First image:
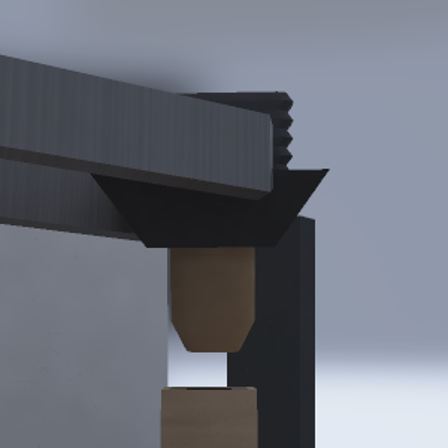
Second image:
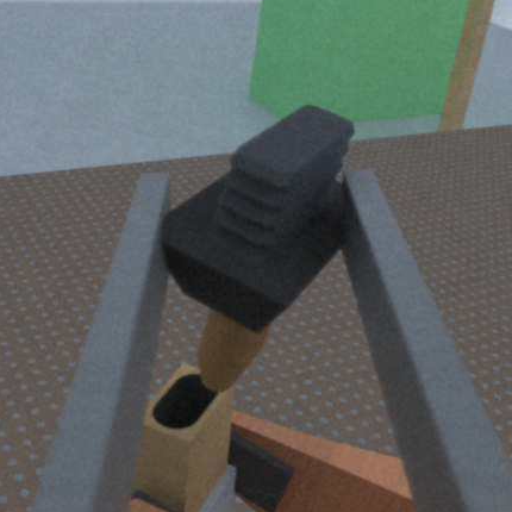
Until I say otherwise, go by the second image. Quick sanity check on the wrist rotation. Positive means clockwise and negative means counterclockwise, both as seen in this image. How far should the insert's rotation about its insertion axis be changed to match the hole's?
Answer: -3°
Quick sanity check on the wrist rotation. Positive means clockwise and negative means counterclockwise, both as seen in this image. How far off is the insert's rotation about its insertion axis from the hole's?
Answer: 3°
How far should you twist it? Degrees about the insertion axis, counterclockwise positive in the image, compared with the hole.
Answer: +3
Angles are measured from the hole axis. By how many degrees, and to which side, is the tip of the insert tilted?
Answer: 10° to the left
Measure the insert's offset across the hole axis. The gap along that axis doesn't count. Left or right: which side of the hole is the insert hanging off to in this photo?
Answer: right
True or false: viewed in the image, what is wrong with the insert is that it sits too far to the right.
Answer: True
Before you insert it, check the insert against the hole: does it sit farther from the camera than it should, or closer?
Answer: Closer
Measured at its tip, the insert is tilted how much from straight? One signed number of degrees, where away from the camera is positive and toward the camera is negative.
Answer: +5°
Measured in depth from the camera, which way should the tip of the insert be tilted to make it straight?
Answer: Toward the camera
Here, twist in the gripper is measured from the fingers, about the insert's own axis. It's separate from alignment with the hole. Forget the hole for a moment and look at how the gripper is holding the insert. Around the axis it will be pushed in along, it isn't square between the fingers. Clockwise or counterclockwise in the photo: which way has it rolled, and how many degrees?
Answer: clockwise, 28 degrees
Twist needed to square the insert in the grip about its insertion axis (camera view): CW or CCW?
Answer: CCW
